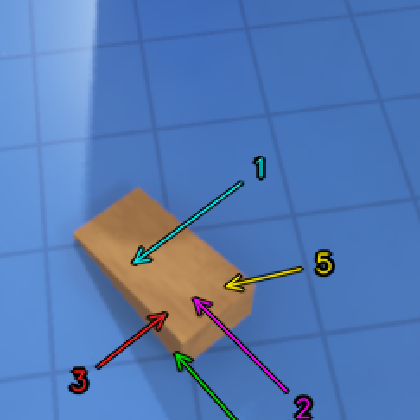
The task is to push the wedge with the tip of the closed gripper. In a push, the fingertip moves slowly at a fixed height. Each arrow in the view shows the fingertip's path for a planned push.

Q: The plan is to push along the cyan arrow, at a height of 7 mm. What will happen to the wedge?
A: It slides, and turns counterclockwise by about 40° (seen from above).
